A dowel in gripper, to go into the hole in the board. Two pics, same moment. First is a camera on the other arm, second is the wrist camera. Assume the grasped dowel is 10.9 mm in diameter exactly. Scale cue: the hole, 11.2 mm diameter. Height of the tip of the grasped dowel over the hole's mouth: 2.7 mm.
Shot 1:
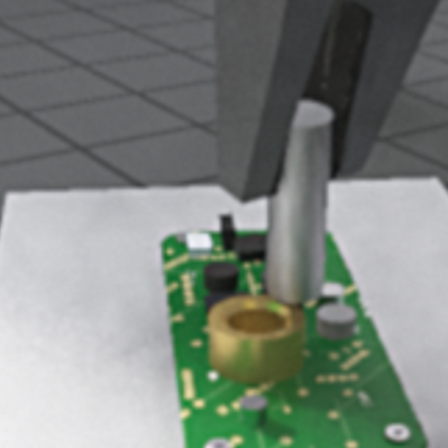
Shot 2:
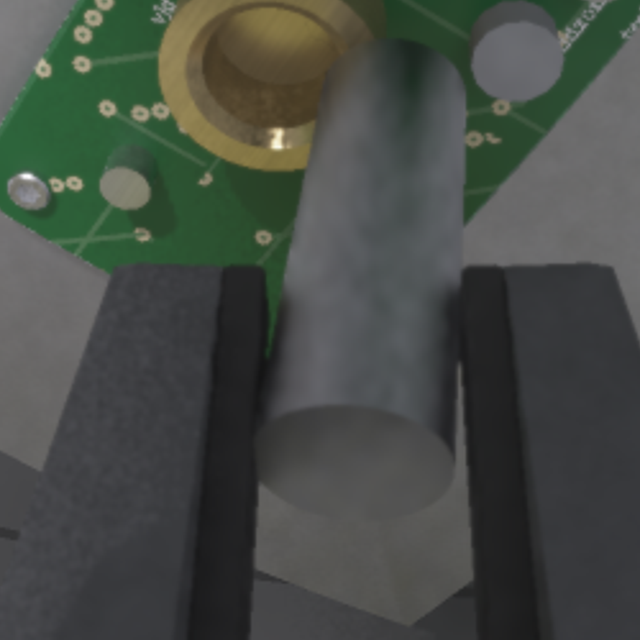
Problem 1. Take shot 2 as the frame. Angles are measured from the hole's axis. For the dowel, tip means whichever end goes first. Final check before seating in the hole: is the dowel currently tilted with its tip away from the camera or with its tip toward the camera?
It is tilted with its tip 5° toward the camera.

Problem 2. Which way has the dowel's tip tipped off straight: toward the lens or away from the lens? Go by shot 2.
Toward the lens, by 5°.

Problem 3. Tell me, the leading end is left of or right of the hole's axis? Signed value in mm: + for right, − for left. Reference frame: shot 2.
9.6

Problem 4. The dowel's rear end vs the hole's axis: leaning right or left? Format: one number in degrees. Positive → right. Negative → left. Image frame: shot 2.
-3

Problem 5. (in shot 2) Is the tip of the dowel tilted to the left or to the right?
The tip is tilted to the right.

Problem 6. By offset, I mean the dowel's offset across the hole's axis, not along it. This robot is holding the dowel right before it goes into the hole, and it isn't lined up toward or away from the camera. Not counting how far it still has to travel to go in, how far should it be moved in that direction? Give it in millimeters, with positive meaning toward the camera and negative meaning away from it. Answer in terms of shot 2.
-1.0 mm

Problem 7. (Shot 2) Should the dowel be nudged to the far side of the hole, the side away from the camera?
Yes
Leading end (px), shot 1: (294, 288)
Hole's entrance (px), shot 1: (256, 316)
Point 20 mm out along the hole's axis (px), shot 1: (255, 215)
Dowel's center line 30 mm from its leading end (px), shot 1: (299, 138)
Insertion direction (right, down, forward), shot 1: [-0.03, 0.82, 0.57]
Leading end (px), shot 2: (393, 97)
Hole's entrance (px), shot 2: (270, 77)
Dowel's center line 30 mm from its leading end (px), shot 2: (358, 406)
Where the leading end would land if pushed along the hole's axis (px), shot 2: (394, 79)
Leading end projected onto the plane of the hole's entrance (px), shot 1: (294, 301)

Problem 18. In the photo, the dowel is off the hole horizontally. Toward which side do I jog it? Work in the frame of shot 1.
The left side
